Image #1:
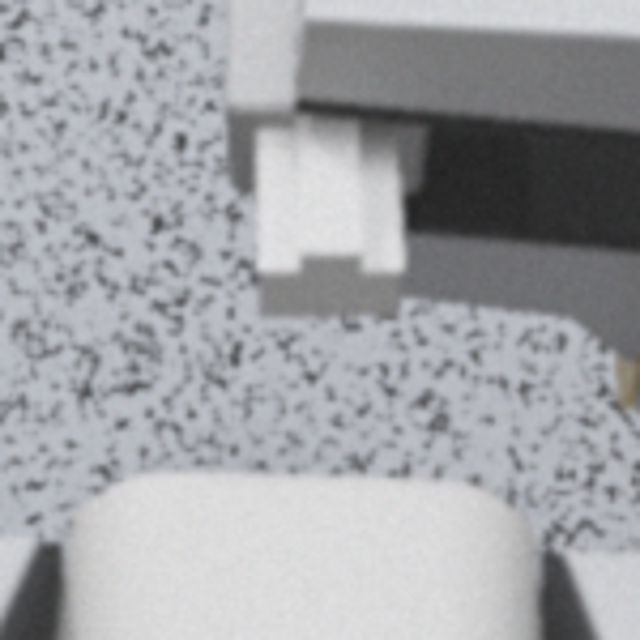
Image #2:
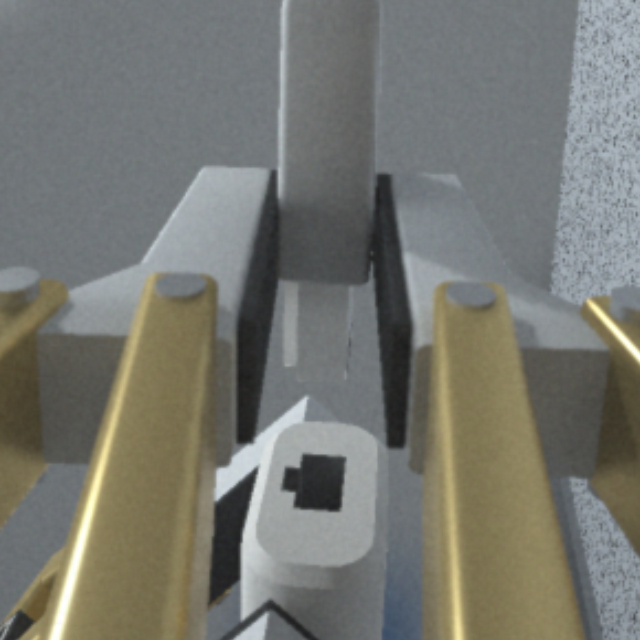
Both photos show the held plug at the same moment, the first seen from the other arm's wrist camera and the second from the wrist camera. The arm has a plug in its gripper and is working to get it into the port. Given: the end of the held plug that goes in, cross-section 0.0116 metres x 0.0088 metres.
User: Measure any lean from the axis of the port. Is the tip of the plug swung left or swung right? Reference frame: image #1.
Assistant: It's swung right.
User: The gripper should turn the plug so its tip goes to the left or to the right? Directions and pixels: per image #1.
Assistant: So the tip goes to the left.
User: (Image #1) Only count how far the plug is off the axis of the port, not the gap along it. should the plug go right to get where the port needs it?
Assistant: no
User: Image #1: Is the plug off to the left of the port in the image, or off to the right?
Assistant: It's off to the right.
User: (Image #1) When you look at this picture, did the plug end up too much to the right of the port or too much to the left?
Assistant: right
